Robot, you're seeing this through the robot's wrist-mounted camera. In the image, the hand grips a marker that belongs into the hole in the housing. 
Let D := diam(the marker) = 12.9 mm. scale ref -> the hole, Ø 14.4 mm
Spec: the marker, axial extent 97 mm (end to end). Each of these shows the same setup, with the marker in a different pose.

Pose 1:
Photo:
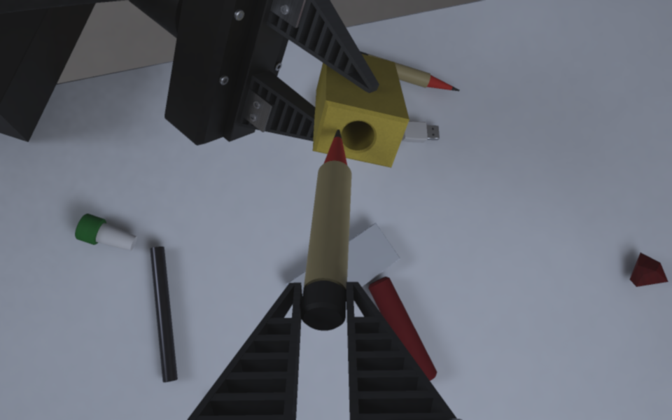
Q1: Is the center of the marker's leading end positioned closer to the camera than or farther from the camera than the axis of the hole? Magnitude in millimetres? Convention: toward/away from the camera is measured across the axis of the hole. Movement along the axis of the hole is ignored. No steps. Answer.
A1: 3.7 mm closer
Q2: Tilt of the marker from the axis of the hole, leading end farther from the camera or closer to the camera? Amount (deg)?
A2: 4.1° closer
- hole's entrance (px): [357, 137]
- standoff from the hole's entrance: 0.2 mm

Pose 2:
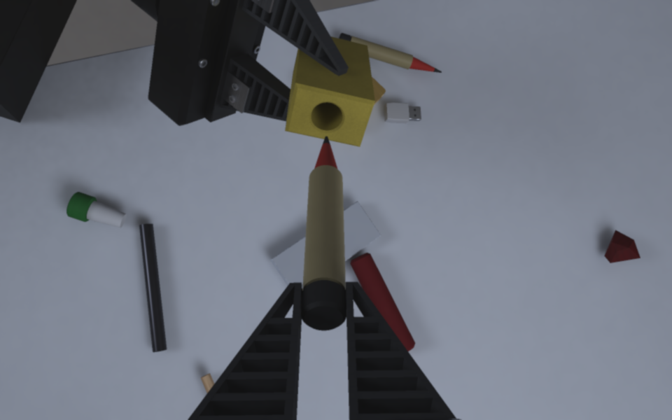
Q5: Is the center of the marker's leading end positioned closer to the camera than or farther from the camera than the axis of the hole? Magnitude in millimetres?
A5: 0.0 mm
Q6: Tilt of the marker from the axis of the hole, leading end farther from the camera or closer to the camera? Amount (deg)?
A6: 0.0°
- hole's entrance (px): [326, 117]
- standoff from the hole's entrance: 16.9 mm

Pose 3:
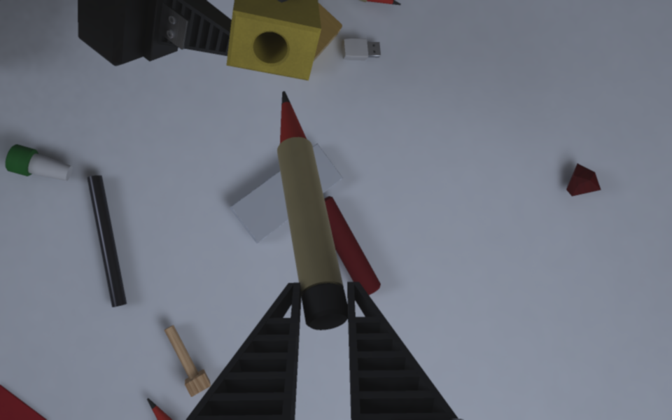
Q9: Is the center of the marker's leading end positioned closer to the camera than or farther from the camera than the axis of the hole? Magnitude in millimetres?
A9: 4.6 mm farther
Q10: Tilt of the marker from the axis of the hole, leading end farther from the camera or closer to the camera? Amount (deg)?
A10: 9.2° closer
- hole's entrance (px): [270, 49]
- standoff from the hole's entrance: 25.7 mm
